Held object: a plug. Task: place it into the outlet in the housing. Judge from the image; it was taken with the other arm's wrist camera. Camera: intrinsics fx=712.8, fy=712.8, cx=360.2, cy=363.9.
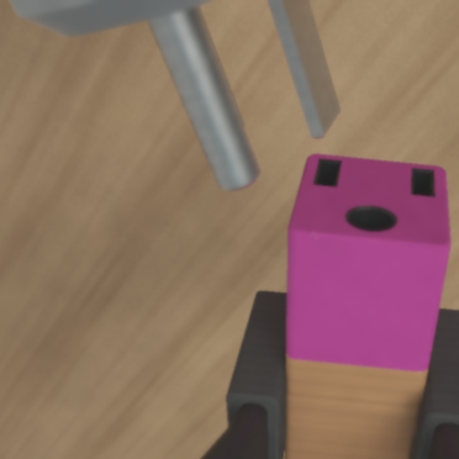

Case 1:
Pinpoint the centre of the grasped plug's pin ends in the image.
(261, 155)
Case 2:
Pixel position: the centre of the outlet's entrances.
(373, 195)
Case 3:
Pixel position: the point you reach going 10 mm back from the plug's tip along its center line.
(227, 65)
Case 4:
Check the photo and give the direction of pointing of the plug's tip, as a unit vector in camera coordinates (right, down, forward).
[0.26, 0.74, 0.63]
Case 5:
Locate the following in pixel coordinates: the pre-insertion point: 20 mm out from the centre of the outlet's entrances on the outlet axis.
(390, 28)
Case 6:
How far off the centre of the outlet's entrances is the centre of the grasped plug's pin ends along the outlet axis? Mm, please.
8.0 mm
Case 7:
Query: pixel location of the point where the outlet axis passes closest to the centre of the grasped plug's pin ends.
(379, 135)
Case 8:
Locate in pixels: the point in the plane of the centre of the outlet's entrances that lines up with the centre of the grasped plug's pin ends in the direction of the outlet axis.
(262, 218)
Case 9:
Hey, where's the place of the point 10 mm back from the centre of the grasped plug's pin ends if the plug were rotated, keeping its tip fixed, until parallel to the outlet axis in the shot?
(260, 62)
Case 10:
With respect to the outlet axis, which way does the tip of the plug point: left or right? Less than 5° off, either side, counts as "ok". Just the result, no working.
right
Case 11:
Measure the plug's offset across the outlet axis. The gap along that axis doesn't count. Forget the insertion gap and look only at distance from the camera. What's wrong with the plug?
Too close to the camera.
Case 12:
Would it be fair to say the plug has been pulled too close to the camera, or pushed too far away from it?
pulled
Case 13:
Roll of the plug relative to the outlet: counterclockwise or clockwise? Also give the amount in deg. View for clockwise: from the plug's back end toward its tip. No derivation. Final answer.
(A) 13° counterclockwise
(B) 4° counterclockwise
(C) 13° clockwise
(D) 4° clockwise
C
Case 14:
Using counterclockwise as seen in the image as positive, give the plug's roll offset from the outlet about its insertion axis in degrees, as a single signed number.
-13
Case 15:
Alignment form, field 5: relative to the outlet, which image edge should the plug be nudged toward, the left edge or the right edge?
Right edge
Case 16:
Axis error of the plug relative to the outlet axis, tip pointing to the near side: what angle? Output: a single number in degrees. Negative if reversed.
1
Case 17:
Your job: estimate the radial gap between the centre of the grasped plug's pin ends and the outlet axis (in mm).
15.5
